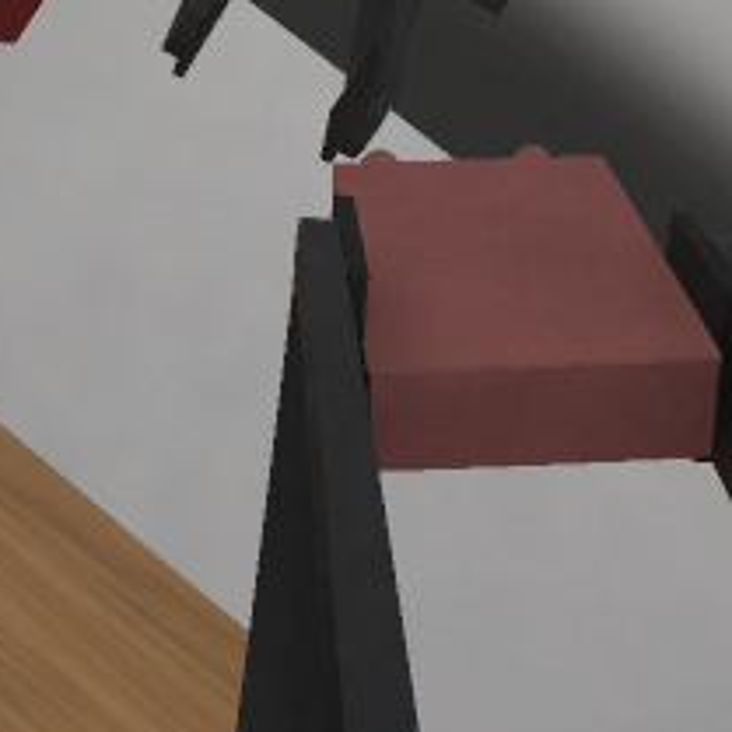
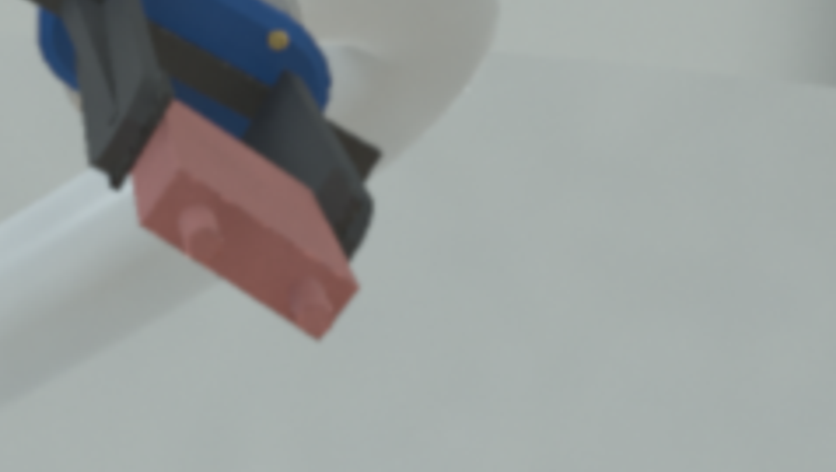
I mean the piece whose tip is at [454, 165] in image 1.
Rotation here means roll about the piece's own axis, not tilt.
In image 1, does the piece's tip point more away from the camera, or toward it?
Away
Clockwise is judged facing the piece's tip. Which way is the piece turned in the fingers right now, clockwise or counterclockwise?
Clockwise
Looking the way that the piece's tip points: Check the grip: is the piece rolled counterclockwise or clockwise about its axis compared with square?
Counterclockwise
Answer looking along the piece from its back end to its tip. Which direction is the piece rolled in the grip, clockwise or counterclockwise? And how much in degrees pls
5 degrees counterclockwise
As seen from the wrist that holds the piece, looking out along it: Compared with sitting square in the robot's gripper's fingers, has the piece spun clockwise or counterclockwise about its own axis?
Counterclockwise
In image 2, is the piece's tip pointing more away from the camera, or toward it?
Toward
